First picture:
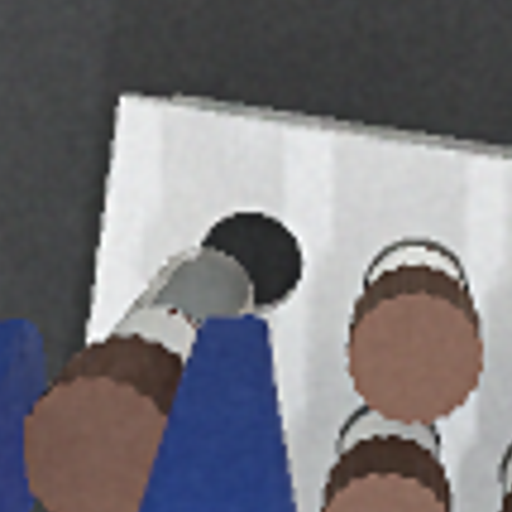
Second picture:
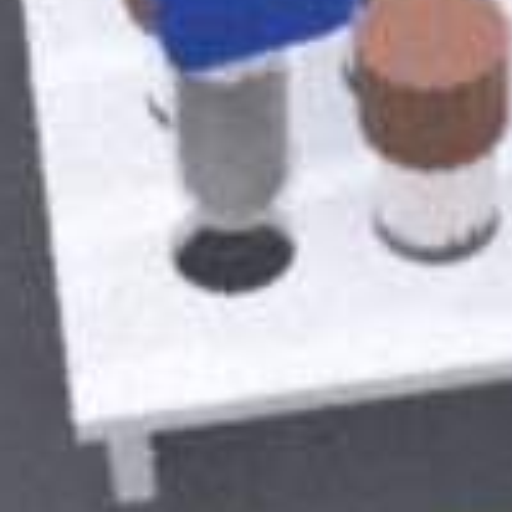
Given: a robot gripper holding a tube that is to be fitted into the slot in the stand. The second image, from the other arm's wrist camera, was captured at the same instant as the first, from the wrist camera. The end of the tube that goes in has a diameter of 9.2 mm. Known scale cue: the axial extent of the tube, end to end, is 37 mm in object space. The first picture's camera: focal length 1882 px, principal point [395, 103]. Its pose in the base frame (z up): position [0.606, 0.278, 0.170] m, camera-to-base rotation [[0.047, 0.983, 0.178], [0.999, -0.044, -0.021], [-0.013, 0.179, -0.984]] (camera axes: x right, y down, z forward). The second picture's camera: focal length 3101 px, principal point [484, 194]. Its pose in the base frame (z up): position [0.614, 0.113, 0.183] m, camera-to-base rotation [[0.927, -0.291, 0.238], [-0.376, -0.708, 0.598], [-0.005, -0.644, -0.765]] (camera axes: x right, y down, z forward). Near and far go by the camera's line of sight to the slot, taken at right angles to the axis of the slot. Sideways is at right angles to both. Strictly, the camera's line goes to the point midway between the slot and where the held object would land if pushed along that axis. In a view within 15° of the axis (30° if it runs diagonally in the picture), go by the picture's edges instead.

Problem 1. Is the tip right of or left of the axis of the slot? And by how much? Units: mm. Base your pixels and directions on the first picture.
left, 3 mm

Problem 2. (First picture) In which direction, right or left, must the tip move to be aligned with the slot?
right

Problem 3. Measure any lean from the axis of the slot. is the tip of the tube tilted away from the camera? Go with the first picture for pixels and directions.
no

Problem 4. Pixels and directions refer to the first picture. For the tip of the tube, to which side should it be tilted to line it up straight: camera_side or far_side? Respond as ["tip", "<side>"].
["tip", "far_side"]
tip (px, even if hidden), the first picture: [205, 294]
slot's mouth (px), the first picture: [250, 263]
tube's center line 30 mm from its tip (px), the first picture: [123, 417]
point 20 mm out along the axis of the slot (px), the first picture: [229, 326]
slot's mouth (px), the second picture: [233, 245]
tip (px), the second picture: [234, 183]
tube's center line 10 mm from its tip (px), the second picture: [232, 101]
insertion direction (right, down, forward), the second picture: [0.00, 0.64, 0.77]
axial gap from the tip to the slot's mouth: 11 mm
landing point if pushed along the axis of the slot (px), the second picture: [243, 274]
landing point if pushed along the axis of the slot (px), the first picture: [218, 262]

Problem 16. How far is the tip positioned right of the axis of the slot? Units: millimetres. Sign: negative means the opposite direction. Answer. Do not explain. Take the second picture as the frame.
1
